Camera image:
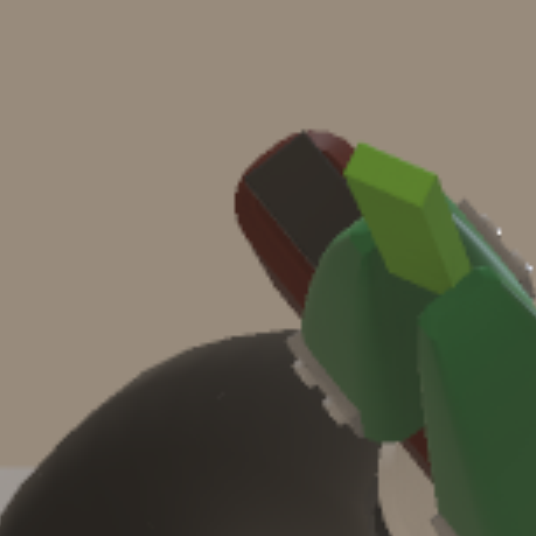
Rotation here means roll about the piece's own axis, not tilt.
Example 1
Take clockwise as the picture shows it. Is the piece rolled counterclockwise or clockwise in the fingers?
counterclockwise
